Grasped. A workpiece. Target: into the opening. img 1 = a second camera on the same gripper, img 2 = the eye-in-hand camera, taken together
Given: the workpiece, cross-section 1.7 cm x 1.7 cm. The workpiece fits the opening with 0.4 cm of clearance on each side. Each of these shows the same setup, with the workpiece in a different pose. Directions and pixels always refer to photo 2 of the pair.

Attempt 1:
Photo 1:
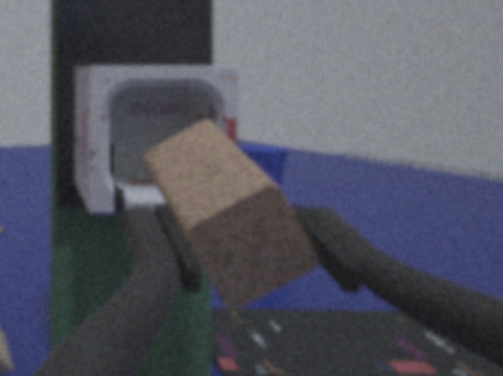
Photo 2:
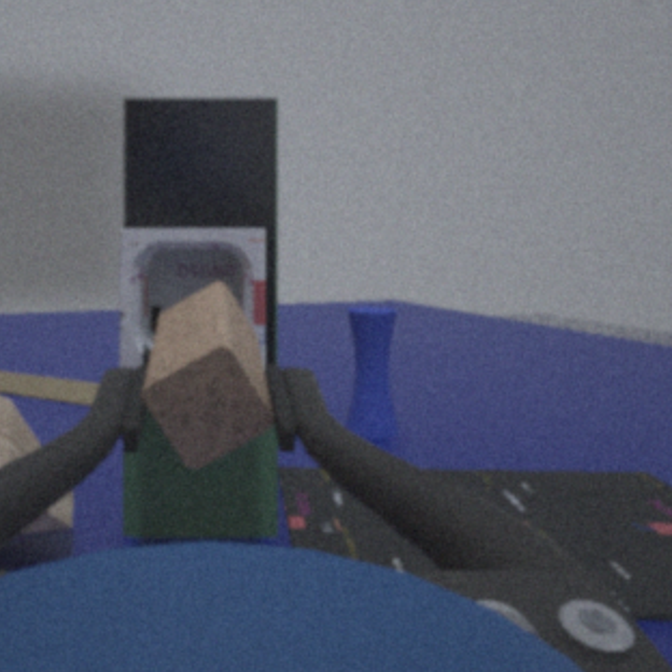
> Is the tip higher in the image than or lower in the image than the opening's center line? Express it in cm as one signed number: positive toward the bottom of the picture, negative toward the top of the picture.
+0.50
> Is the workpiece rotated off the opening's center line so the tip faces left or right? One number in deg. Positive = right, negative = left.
-1
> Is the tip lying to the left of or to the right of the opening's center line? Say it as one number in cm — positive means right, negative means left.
+0.40
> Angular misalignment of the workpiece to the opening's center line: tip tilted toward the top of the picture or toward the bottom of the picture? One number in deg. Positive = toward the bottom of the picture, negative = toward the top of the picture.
-12
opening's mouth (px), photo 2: [191, 301]
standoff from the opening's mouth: 1.06 cm

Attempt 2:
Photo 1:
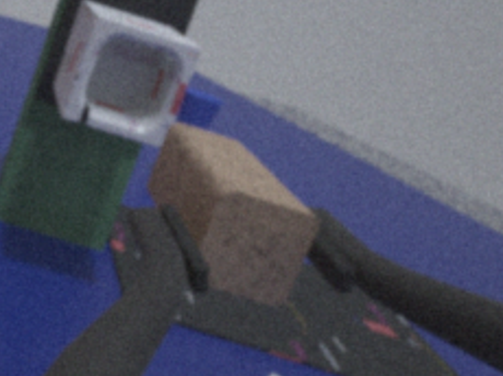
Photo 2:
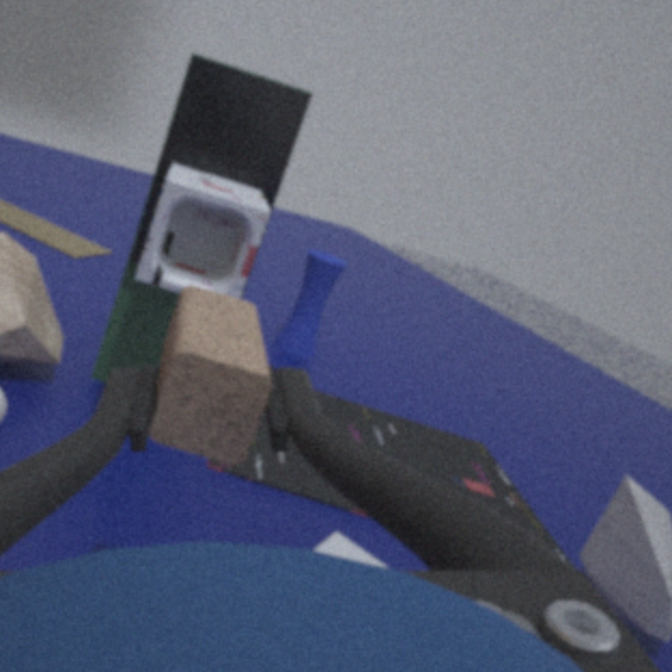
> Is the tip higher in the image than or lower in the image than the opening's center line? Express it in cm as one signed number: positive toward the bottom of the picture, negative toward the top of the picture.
+0.32
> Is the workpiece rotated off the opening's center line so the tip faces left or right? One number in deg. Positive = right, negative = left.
0
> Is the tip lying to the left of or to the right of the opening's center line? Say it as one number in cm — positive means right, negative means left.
+0.24
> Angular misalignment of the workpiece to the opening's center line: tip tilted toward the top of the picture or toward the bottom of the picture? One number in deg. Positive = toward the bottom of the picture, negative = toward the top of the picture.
0
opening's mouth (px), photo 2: [202, 246]
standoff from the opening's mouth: 6.78 cm

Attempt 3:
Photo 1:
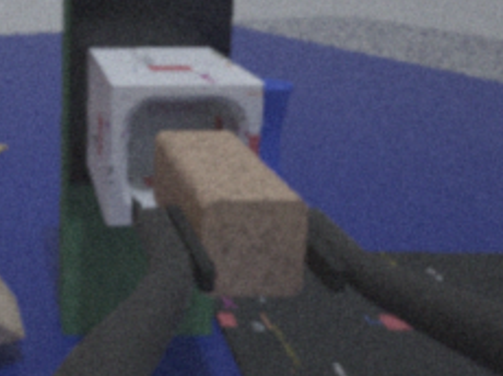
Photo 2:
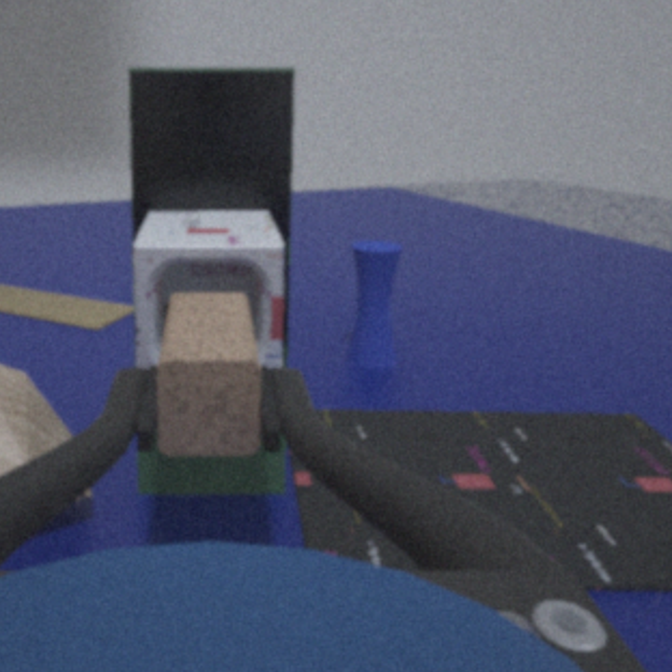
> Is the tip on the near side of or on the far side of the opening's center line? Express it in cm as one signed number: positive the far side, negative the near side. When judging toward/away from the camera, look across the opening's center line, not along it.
0.00
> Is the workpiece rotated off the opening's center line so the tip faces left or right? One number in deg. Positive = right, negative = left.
0
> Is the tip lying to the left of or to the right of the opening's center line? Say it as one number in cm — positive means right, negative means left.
0.00
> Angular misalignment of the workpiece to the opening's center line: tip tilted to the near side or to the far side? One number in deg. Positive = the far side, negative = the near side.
0
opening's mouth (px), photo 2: [208, 317]
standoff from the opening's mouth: 0.82 cm

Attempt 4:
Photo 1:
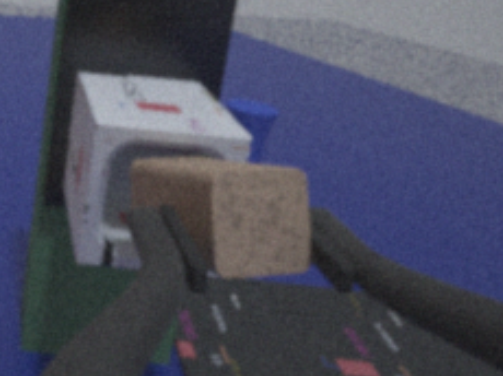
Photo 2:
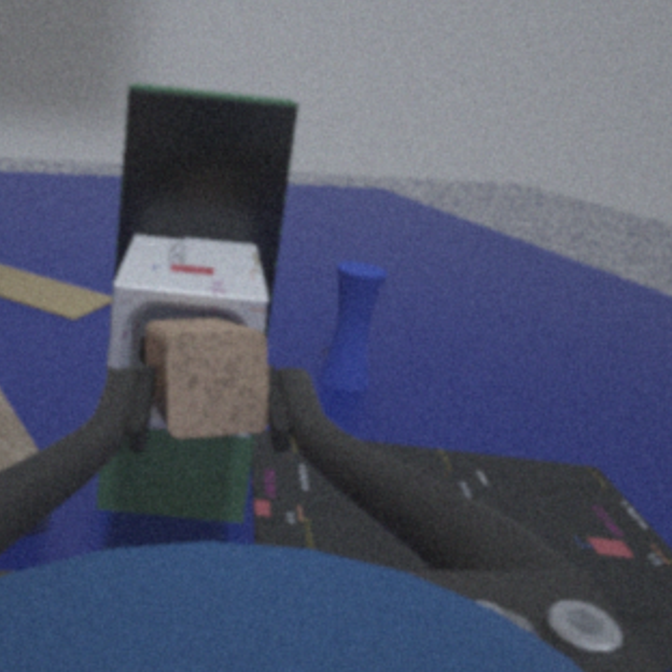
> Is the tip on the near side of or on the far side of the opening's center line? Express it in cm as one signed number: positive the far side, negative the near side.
-0.29
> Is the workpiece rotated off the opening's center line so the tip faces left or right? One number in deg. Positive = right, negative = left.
-9
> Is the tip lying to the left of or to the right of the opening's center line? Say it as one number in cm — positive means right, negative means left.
+0.01
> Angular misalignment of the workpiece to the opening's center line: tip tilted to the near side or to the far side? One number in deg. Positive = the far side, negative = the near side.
+19
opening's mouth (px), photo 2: [183, 363]
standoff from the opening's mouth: 0.40 cm

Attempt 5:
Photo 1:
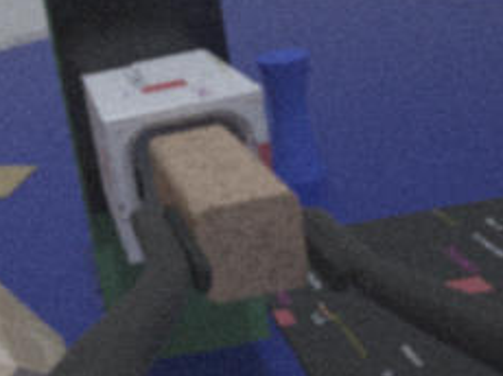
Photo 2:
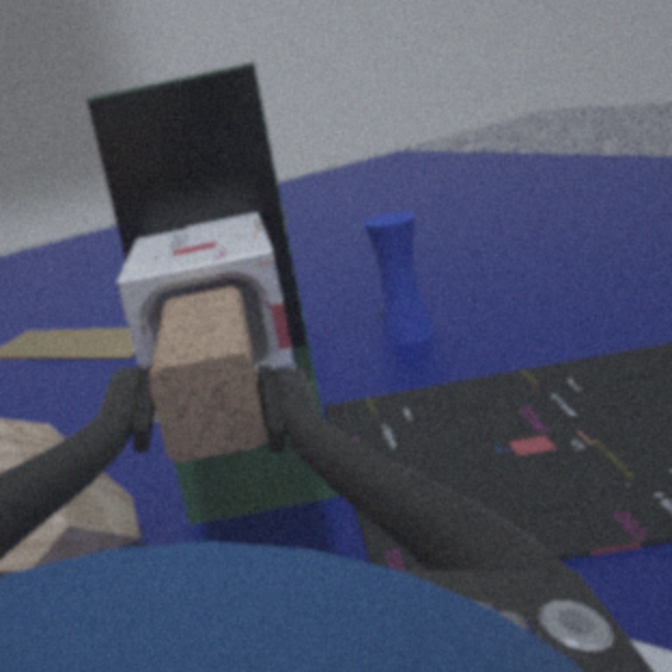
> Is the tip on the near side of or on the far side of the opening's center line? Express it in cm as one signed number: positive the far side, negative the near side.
-0.23
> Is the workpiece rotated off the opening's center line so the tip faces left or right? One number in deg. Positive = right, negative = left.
0
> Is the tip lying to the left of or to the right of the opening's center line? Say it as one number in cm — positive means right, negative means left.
-0.05
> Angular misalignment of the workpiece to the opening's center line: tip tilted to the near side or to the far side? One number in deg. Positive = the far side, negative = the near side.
0
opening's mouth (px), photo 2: [210, 339]
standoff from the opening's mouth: 0.02 cm
